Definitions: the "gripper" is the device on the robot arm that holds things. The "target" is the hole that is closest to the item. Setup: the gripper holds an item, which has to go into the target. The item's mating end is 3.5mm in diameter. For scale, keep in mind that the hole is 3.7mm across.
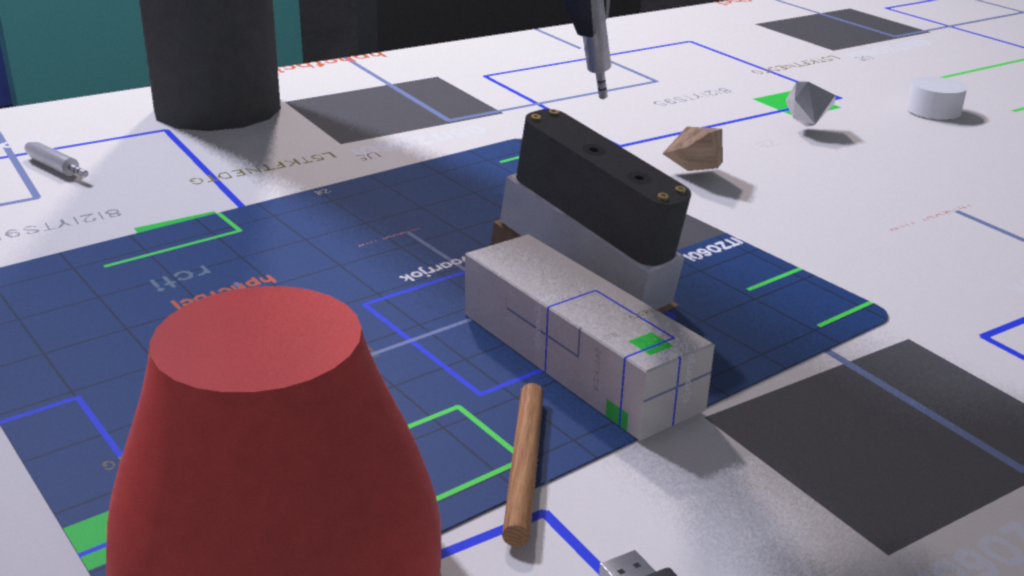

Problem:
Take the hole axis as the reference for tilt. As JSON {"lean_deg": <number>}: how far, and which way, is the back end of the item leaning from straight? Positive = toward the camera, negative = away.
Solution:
{"lean_deg": 10}
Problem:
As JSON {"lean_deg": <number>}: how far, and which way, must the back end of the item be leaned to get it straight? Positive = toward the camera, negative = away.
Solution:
{"lean_deg": -10}
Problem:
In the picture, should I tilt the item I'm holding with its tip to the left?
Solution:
Yes
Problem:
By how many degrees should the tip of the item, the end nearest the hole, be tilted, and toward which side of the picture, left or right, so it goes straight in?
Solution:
16° to the left
